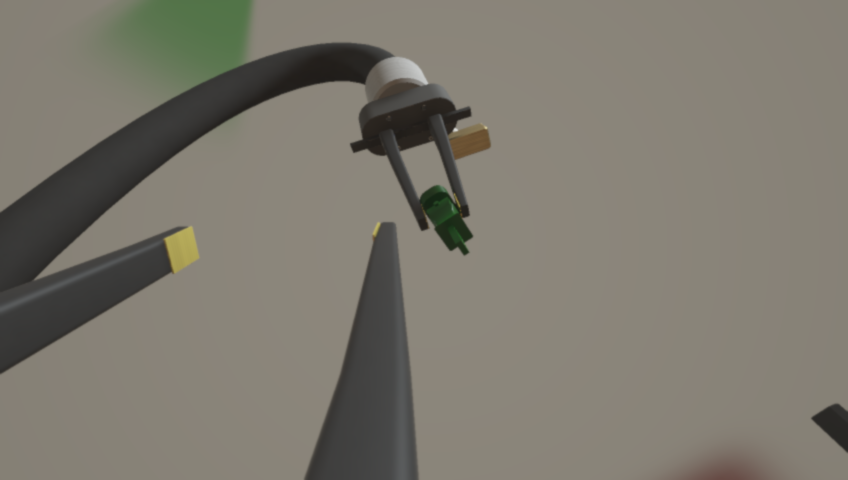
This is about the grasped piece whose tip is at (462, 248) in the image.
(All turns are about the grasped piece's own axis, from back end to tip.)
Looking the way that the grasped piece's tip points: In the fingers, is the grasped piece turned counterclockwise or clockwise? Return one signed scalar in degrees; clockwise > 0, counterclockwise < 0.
17
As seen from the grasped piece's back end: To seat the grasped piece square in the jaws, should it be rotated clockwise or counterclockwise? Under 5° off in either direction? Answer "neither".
Counterclockwise
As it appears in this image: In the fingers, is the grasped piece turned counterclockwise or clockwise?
Counterclockwise
